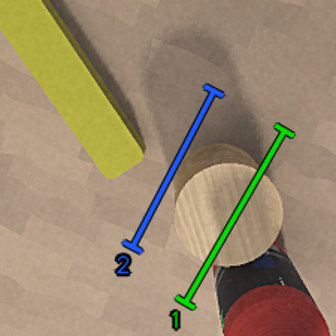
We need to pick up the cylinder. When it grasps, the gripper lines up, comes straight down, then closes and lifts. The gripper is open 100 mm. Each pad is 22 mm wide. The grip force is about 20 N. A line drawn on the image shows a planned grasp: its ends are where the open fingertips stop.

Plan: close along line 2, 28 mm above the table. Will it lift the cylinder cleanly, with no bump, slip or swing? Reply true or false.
false
